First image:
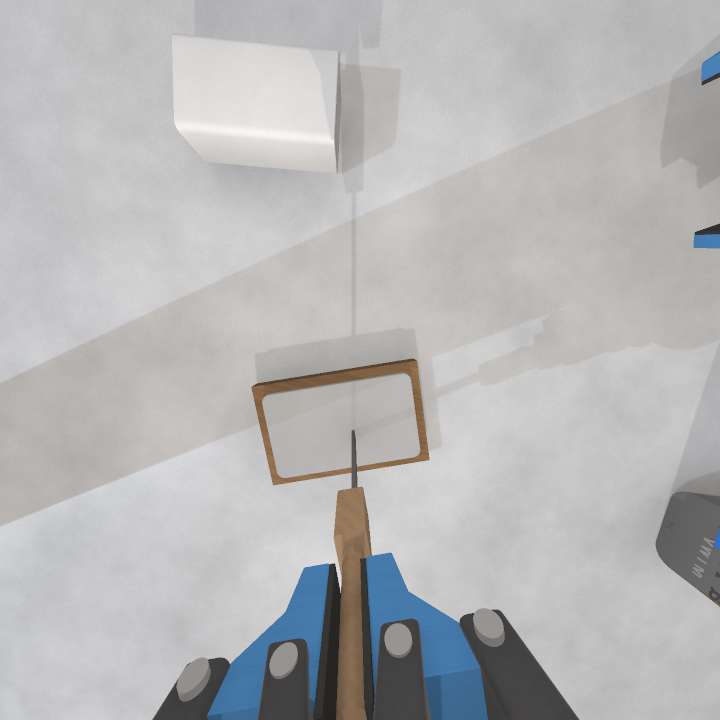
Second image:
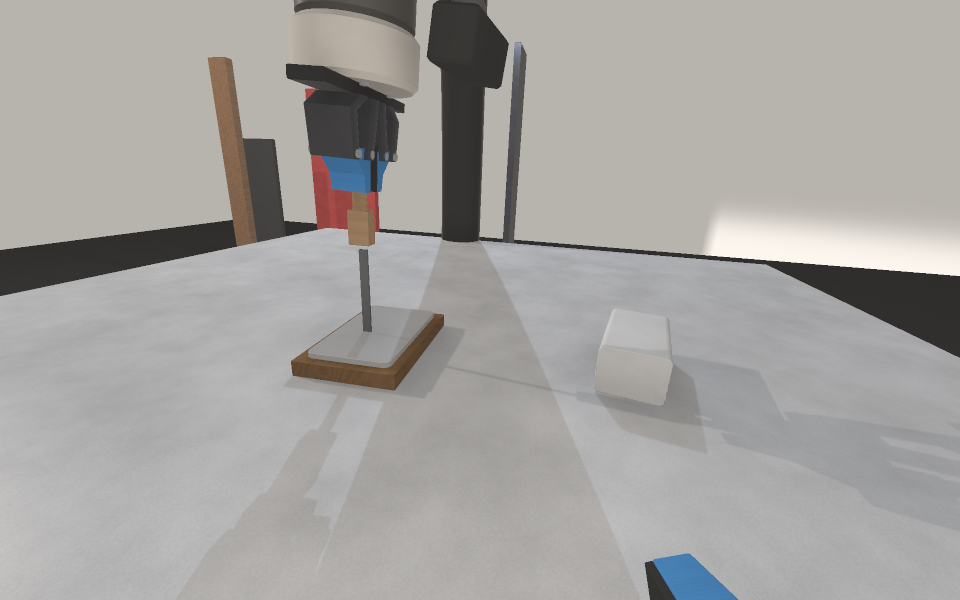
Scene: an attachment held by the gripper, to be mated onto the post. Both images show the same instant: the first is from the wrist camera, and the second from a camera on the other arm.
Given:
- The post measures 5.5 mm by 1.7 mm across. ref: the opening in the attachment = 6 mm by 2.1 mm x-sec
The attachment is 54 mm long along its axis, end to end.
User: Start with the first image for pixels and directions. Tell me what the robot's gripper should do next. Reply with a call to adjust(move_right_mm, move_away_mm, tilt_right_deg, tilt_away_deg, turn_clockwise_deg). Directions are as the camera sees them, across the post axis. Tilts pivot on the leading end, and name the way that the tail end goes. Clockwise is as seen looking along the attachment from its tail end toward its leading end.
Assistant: adjust(0.7, -1.2, 0, 1, 1)

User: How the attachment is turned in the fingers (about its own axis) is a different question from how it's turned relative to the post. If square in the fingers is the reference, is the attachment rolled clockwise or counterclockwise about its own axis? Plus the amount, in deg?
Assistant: 0 degrees
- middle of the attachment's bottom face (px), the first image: (353, 504)
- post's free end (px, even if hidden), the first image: (354, 495)
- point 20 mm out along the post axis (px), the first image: (355, 538)
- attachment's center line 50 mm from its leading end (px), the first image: (354, 693)
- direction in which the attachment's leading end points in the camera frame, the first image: [-0.03, -0.13, 0.99]
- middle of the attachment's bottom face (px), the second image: (362, 244)
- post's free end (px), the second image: (363, 249)
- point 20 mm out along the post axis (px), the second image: (361, 217)
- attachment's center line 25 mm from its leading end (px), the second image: (360, 203)
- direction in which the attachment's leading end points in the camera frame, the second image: [-0.05, 0.95, 0.31]
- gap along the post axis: 3.2 mm
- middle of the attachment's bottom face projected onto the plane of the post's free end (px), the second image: (362, 249)
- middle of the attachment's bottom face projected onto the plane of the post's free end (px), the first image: (353, 498)

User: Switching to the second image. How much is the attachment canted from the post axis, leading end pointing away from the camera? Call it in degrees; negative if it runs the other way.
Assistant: 0
